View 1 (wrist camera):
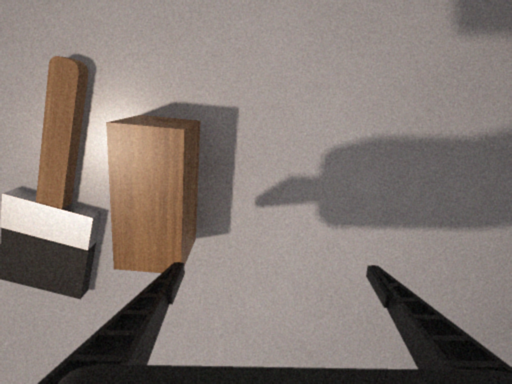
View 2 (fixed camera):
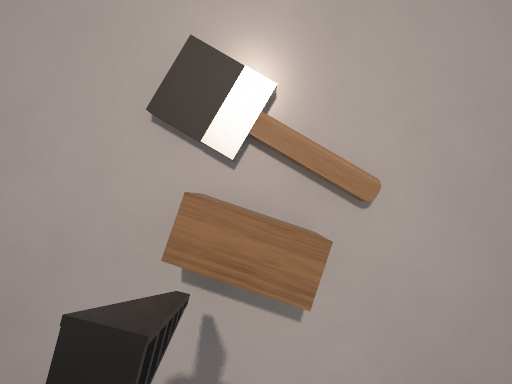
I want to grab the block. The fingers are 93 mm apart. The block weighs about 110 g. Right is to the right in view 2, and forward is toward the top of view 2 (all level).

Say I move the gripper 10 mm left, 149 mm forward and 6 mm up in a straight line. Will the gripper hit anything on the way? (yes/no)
no
